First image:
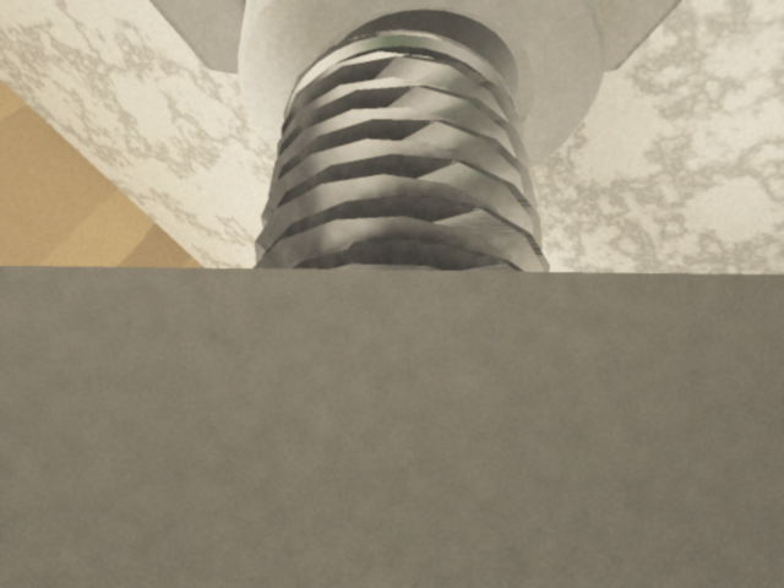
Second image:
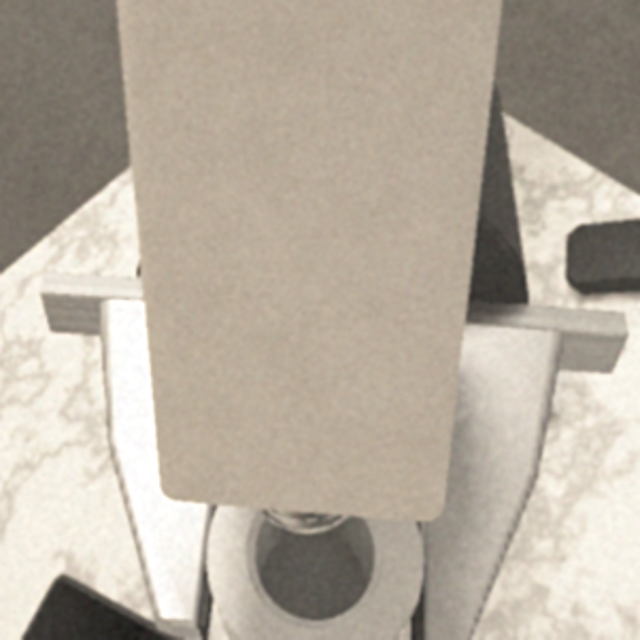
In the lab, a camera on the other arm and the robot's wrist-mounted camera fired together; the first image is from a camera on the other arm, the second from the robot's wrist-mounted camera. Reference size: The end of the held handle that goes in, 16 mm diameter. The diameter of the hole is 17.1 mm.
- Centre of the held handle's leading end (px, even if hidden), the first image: (400, 136)
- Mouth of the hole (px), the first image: (419, 106)
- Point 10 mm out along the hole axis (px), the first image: (421, 205)
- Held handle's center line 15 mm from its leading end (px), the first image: (399, 327)
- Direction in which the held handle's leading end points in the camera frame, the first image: [0.01, -0.83, 0.56]
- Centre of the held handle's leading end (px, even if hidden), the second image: (306, 479)
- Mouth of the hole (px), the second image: (315, 551)
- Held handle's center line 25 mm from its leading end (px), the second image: (308, 375)
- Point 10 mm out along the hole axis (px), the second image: (316, 533)
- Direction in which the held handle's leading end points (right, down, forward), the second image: [0.01, 0.75, 0.67]
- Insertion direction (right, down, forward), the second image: [0.01, 0.60, 0.80]
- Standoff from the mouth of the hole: 9 mm
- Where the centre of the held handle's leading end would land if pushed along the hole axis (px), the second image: (305, 498)
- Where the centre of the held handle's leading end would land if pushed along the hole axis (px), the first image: (399, 39)
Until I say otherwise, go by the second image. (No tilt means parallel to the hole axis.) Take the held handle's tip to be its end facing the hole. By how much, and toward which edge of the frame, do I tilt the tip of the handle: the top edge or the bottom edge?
11° toward the top edge
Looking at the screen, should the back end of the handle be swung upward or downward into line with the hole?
downward
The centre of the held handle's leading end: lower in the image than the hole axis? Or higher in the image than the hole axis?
Higher
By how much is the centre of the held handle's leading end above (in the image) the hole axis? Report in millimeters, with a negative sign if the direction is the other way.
7
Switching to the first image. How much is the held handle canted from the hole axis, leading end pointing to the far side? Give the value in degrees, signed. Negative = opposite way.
11
